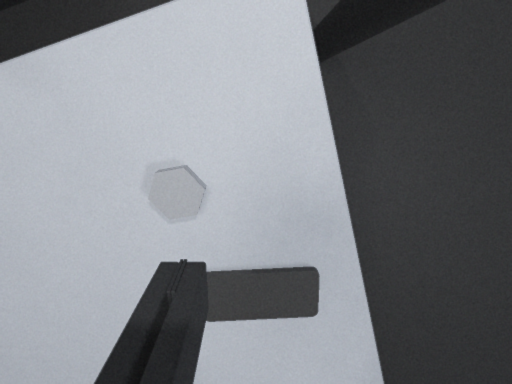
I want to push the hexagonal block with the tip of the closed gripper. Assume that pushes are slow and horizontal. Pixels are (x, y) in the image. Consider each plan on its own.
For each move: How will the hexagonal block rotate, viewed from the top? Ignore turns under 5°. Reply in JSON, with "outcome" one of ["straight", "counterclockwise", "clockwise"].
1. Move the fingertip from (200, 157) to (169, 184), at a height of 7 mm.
{"outcome": "counterclockwise"}
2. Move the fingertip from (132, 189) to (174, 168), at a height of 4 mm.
{"outcome": "clockwise"}
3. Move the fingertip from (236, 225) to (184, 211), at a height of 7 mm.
{"outcome": "clockwise"}
